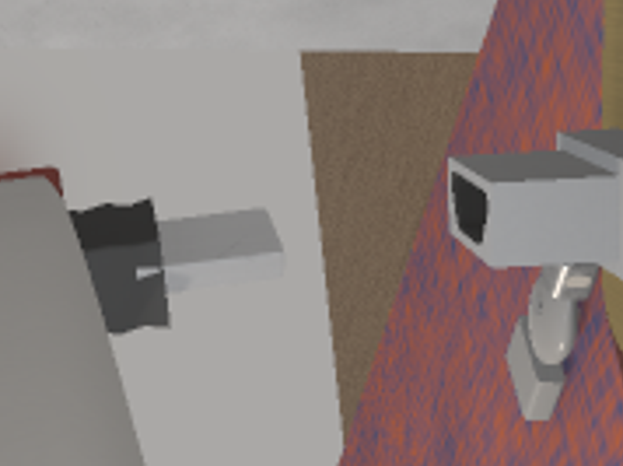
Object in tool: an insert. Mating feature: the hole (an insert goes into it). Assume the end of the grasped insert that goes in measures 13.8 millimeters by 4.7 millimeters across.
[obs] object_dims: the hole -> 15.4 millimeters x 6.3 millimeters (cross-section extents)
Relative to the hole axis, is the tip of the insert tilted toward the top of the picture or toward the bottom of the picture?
up
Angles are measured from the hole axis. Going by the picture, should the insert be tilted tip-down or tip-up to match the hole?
tip-down
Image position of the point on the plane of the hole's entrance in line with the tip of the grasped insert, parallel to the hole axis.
(498, 234)
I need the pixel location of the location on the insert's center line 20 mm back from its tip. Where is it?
(102, 268)
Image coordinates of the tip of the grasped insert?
(276, 246)
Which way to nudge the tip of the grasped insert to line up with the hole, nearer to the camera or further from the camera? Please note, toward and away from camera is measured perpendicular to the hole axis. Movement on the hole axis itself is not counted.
further
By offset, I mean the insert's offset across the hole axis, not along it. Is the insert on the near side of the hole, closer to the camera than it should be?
Yes
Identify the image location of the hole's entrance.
(468, 209)
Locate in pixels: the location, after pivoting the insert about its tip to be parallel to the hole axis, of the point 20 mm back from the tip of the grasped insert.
(101, 255)
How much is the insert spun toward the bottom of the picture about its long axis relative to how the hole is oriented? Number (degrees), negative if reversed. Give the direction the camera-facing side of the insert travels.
+9.5
